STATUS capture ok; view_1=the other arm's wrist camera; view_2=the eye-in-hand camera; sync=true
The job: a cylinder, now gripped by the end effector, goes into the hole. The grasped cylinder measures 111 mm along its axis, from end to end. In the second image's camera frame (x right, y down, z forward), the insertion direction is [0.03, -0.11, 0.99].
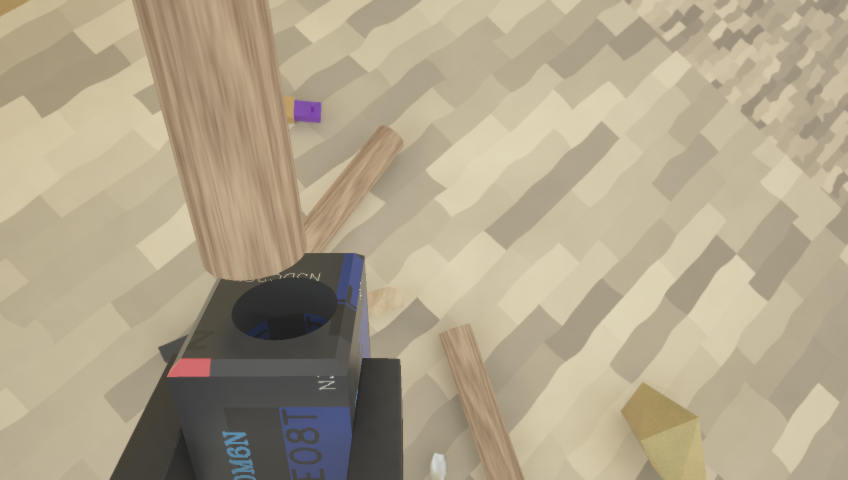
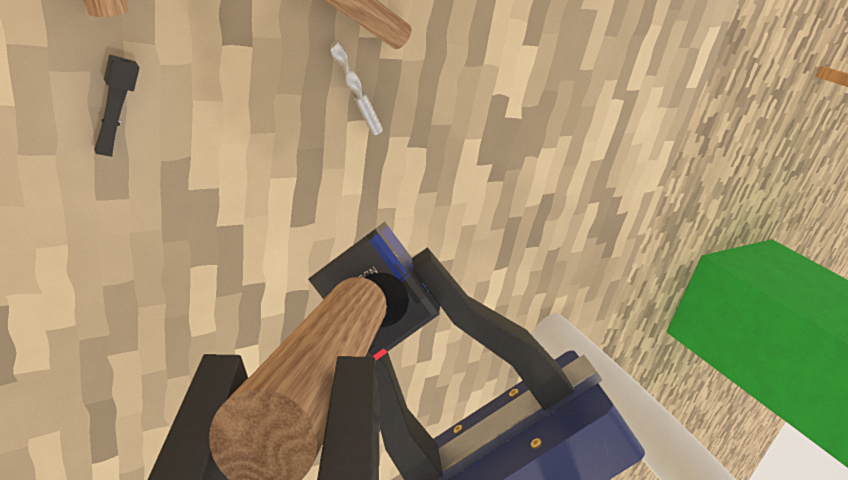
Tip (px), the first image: (255,251)
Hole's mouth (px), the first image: (285,306)
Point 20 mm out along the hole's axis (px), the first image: (273,224)
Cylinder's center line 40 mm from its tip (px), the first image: (214,58)
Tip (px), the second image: (357,305)
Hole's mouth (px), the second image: (380,299)
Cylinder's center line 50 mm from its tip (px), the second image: (329,346)
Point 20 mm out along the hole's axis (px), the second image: (374,311)
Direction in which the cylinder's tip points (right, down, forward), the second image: [0.06, -0.14, 0.99]
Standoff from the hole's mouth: 11 mm
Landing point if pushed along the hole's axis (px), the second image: (361,299)
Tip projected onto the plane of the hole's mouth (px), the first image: (262,293)

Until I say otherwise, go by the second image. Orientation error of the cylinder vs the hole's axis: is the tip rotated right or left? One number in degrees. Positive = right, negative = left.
1

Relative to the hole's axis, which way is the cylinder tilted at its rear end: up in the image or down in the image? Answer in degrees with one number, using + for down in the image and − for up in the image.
2

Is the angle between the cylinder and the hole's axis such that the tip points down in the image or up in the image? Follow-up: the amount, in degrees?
Up, 2°

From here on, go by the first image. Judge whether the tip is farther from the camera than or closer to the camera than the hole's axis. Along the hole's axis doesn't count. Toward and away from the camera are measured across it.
Farther

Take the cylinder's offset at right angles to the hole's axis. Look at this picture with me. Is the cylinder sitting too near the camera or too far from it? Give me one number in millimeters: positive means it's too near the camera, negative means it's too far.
-6 mm
